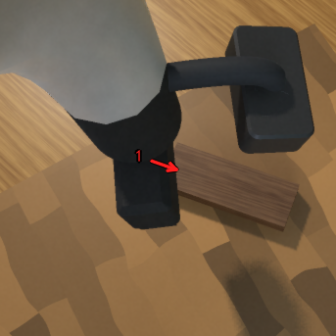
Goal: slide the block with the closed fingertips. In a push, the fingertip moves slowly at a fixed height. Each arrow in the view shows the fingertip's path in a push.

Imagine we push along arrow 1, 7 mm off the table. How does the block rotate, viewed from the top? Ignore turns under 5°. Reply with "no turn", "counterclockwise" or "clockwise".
no turn
